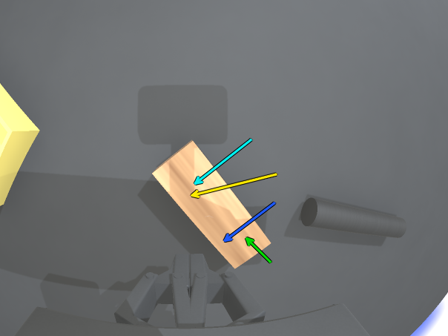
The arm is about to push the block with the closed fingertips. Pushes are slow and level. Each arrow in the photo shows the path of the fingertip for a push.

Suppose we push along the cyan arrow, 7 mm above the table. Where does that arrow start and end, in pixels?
From [250, 139] to [195, 183]

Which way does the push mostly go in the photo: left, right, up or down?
left

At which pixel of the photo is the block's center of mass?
[214, 206]

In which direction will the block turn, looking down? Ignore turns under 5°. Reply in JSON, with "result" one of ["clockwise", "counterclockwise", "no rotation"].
{"result": "counterclockwise"}
